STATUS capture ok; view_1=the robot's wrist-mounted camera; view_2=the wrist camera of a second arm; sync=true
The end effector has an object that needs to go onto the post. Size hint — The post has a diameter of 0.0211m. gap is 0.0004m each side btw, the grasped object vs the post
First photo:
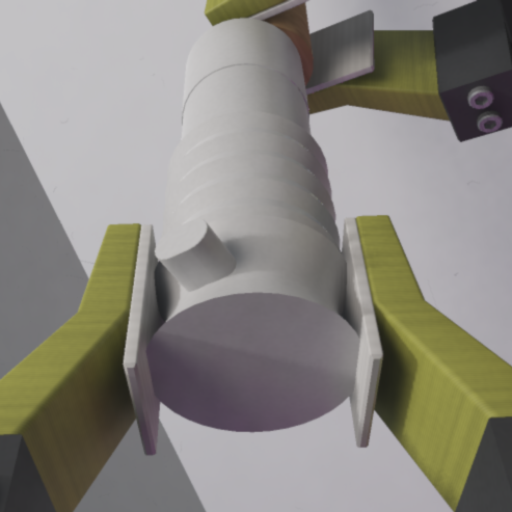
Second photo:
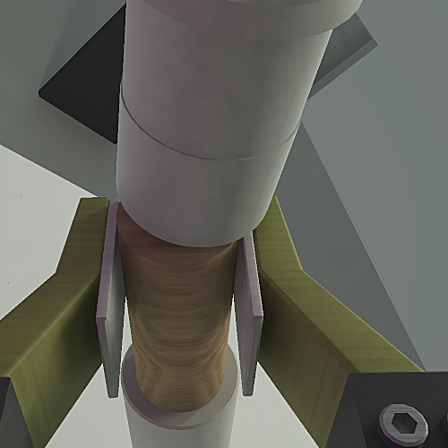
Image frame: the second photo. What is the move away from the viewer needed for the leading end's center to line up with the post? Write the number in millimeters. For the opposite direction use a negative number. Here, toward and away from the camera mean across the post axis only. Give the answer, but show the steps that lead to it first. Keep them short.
The second photo: leading end at (193, 184), post at (178, 214)
The first photo: leading end at (244, 74), post at (267, 67)
Let g be the gap along the axis, d the offset away from the second photo's camera, and s the offset to the right in the second photo
s ≈ 2.5 mm
In the second photo it looks 5.1 mm out along the axis: 0.66 g + 0.75 d - 0.01 s = 5.1
In the first photo it looks -5.4 mm across the axis (right is positive): -0.92 d - 0.4 s = -5.4
Solving: g = 2.3 mm, d = 4.8 mm
Answer: -4.8

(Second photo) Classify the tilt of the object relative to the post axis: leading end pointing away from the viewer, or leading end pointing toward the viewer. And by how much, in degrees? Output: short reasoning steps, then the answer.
Leading end at (193, 184)
30 mm back along its center line: (224, 36)
If it were straight, that would be at (196, 26)
The difference has a component of 8.1 px toward the viewer
At about 4.31 px/mm, that's 8.1 / 4.31 = 1.9 mm
Its tail end leans asin(1.9 / 30) = 4° that way, so its leading end points away from the viewer
Answer: Away, 4°

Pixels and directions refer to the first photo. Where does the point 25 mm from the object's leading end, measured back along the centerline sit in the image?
(246, 134)

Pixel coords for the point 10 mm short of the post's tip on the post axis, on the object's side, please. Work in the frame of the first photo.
(269, 94)

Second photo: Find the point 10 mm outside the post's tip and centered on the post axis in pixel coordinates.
(178, 172)

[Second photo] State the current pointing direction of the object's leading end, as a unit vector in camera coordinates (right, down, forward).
[-0.13, 0.57, 0.81]

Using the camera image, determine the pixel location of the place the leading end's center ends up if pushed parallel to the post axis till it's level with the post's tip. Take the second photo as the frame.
(193, 193)

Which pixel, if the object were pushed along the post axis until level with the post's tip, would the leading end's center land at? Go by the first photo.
(243, 67)

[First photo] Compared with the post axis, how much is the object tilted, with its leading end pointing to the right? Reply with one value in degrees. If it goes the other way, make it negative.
0

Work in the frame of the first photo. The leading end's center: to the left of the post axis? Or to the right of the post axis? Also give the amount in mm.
Left, 5.4 mm

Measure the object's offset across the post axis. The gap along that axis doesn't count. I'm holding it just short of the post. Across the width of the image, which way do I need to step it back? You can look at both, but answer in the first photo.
To the right.
